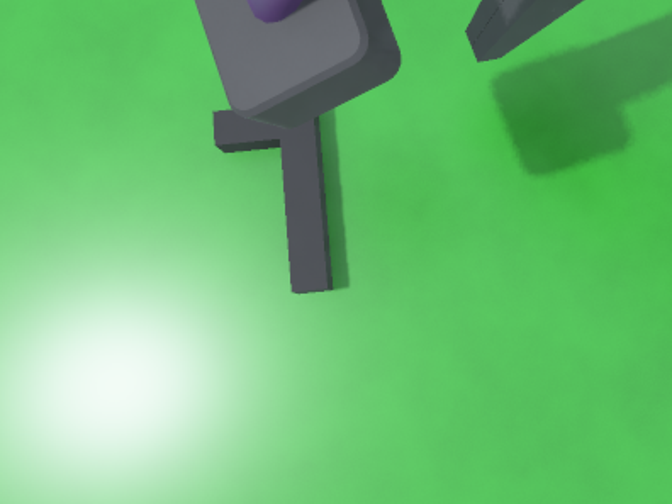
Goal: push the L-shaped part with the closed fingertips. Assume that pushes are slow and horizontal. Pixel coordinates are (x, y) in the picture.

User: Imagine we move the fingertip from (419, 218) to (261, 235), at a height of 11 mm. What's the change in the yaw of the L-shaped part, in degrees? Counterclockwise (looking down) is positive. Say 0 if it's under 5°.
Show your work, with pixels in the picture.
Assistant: In the picture, it goes mostly left.
The center of mass is at (291, 180).
The push's line passes below the center of mass.
Pushing left, below the center of mass, turns it clockwise.
Answer: -37
